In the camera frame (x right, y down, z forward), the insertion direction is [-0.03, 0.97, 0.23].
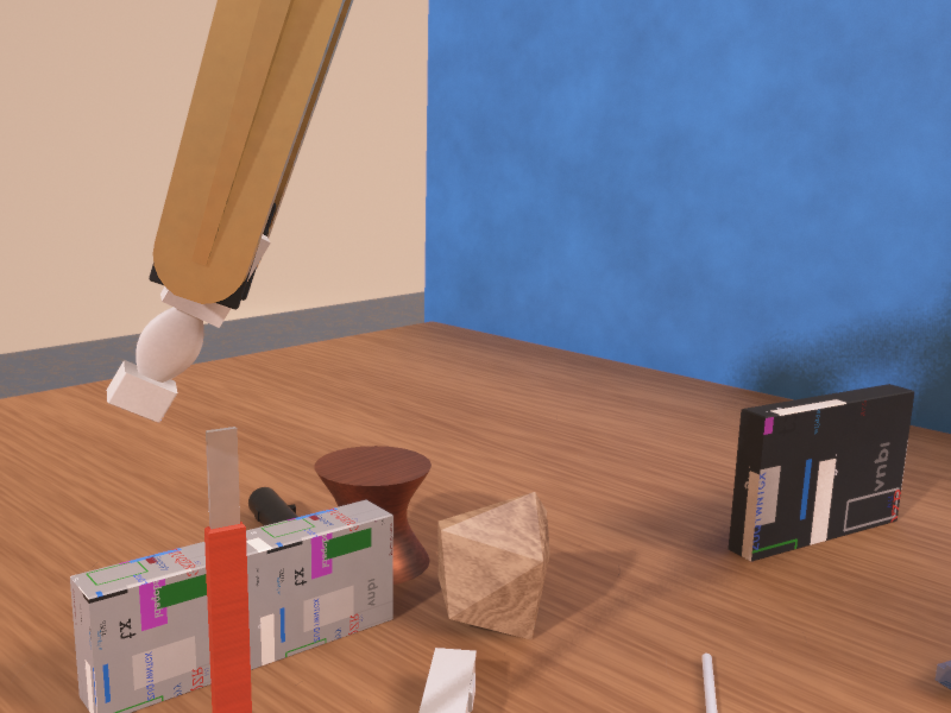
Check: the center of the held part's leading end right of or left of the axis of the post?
left

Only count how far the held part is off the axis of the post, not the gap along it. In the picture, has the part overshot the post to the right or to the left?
It has overshot to the left.

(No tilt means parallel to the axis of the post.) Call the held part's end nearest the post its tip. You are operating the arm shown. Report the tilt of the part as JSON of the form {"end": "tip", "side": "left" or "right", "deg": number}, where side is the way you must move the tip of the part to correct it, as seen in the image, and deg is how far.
{"end": "tip", "side": "right", "deg": 30}

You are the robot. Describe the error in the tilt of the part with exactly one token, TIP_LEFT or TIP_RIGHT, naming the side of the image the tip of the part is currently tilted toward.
TIP_LEFT

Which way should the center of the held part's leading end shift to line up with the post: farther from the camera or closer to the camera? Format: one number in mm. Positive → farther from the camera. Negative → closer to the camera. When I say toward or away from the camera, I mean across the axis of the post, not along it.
10

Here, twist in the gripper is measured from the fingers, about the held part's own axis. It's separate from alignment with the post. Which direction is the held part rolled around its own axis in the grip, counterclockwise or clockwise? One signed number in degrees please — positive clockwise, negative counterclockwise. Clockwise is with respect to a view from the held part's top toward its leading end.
-20

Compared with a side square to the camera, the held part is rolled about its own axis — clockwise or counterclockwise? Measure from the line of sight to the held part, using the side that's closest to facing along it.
counterclockwise
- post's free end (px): (221, 429)
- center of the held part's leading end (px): (132, 407)
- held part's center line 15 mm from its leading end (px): (166, 351)
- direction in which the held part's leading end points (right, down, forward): [-0.54, 0.82, 0.17]

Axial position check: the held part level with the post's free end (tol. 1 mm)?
no
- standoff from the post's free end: 10 mm
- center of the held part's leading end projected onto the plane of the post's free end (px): (135, 448)
